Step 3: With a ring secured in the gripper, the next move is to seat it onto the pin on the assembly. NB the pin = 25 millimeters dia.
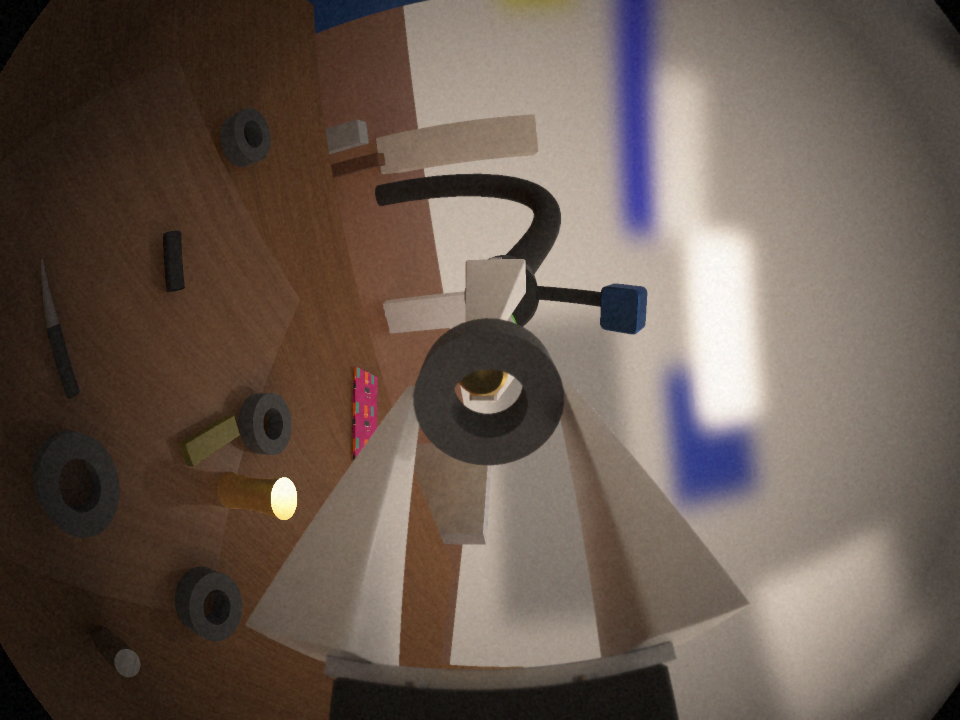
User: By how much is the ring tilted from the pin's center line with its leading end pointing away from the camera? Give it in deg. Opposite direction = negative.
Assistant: 2
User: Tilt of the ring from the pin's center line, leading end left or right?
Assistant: Left
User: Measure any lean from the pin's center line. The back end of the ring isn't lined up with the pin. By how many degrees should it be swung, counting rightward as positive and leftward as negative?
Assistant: -6°
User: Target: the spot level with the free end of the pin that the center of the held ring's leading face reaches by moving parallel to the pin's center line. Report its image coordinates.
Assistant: x=489, y=377
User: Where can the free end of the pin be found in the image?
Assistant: x=480, y=374
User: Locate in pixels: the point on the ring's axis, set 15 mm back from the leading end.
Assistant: x=488, y=399
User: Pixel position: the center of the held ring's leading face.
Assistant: x=488, y=383
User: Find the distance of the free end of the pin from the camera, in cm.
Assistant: 16.5 cm
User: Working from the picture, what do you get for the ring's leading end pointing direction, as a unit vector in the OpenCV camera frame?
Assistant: [-0.03, -0.36, 0.93]
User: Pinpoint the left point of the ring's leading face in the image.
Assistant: x=422, y=370
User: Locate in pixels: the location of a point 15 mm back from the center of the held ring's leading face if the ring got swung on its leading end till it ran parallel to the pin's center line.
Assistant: x=484, y=399
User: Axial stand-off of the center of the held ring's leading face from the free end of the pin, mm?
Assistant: 6.9 mm
